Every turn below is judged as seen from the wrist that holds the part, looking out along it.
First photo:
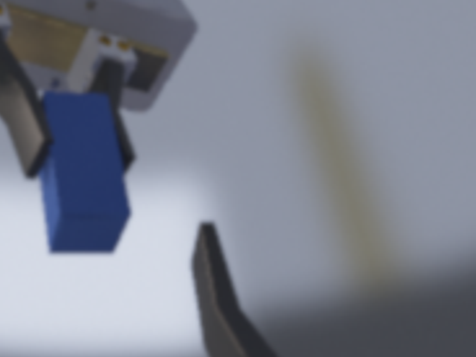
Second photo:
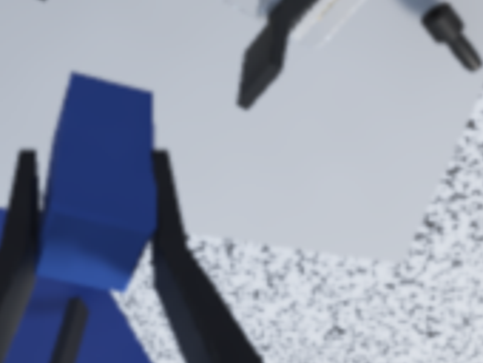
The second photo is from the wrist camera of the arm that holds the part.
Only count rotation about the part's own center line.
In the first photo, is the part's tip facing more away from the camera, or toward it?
toward
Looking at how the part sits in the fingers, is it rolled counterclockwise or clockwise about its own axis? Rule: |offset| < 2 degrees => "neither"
clockwise
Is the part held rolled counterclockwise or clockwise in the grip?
clockwise
